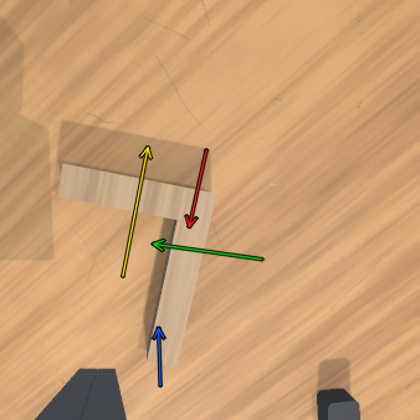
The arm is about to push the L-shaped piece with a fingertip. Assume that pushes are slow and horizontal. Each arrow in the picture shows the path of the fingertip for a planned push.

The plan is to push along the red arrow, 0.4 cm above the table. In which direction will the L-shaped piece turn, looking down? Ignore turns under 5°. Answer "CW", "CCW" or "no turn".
CW

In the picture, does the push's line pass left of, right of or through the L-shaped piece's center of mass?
Right of it

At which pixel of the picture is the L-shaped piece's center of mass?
(156, 244)

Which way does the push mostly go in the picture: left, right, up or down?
down

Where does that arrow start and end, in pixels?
From (206, 150) to (189, 226)
